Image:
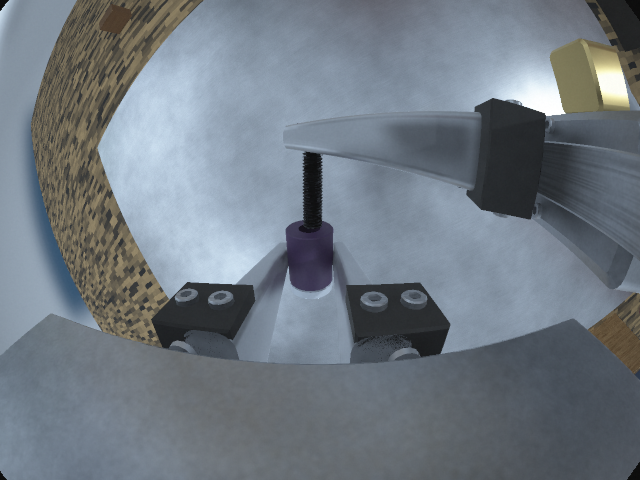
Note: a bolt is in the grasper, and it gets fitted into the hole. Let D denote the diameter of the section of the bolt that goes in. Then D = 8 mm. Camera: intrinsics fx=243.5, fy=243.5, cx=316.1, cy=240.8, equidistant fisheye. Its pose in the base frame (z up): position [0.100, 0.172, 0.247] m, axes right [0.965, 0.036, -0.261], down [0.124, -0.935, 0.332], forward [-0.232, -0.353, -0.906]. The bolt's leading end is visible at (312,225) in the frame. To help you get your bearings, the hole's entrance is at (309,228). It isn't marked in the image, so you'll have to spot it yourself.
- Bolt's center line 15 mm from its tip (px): (312,189)
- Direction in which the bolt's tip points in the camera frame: [0.00, 0.91, 0.41]
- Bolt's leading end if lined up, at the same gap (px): (309,226)
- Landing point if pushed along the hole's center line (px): (312,227)

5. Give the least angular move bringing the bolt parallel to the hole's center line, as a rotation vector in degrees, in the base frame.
[3, 0, 0]

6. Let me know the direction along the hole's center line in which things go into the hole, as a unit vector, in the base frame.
[0.02, -0.99, -0.13]

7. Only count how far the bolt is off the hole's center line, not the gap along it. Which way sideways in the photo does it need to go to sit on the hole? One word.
left

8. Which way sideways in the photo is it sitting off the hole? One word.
right

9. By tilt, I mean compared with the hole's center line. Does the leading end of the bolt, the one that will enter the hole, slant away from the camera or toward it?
toward

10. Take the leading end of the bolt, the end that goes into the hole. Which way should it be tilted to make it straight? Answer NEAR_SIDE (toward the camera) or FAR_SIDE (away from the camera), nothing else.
FAR_SIDE

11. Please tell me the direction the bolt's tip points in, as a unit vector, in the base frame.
[0.01, -1.00, -0.07]

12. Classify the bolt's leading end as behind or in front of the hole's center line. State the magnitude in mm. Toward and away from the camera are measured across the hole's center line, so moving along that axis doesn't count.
1 mm behind

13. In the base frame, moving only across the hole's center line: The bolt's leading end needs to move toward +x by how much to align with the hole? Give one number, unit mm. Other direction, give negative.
-1
